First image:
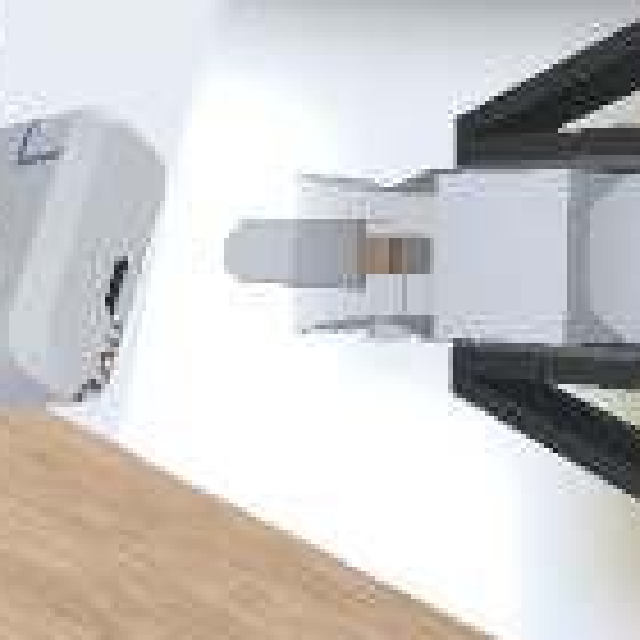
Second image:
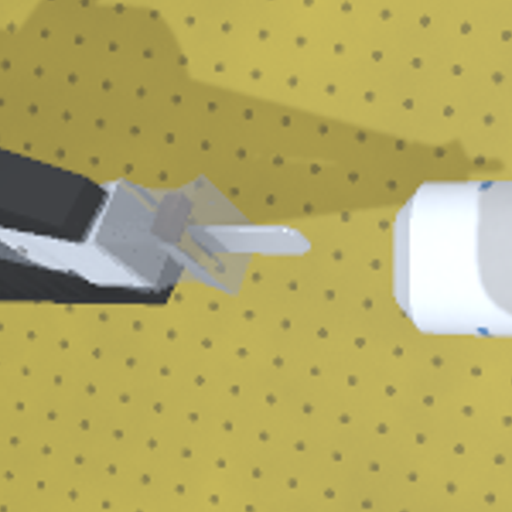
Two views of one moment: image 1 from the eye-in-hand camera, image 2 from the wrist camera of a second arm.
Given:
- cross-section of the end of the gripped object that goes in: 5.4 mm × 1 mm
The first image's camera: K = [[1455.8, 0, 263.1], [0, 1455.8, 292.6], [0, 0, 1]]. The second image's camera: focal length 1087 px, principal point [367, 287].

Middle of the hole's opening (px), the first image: [115, 284]
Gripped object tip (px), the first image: [227, 252]
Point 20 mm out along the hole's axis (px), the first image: [287, 259]
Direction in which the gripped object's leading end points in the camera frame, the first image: [-0.74, -0.03, 0.68]
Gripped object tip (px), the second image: [302, 238]
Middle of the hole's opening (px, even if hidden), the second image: [447, 278]
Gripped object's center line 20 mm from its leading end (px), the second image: [162, 236]
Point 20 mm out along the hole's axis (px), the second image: [270, 275]
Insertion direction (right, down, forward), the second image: [0.92, 0.02, -0.39]
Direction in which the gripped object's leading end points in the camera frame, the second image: [0.85, 0.04, -0.53]
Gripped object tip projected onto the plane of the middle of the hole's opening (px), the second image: [450, 239]
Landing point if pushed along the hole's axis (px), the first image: [84, 273]
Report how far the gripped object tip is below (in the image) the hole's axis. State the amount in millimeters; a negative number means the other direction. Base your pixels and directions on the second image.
-3.9
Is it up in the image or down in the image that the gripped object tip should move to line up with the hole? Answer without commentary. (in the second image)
Down
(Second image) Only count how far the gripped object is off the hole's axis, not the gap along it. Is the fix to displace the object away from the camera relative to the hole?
No
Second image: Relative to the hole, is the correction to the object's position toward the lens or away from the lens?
Toward the lens
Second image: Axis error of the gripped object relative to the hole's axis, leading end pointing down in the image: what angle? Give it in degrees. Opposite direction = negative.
1
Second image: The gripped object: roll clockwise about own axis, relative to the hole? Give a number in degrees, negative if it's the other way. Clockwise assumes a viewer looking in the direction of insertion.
-28
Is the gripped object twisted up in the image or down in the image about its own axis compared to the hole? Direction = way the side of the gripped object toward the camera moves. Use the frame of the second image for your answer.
Up
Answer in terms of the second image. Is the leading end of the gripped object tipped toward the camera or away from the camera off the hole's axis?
Toward
